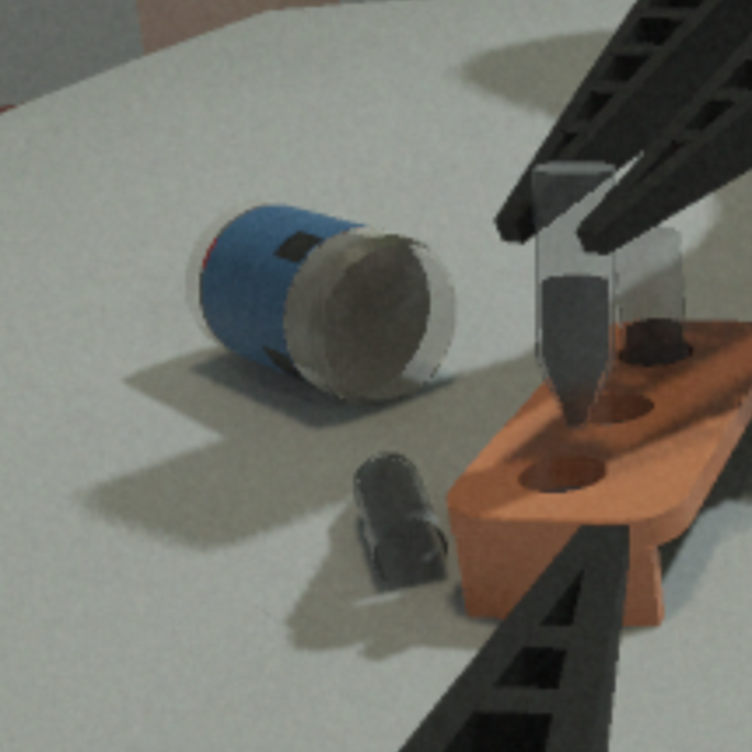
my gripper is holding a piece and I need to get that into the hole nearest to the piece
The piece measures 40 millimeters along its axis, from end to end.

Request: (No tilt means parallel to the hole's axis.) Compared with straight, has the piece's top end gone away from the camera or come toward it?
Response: Away
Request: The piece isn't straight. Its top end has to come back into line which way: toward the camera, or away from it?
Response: toward
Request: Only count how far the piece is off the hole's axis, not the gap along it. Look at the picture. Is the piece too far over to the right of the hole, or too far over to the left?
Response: right
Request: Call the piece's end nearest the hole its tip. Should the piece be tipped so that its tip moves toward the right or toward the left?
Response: Its tip should move toward the right.
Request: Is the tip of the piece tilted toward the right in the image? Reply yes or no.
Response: no
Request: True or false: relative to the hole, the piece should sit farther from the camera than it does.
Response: False
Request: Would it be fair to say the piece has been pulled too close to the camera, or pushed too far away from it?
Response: pushed
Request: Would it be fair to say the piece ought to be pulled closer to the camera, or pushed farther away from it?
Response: pulled
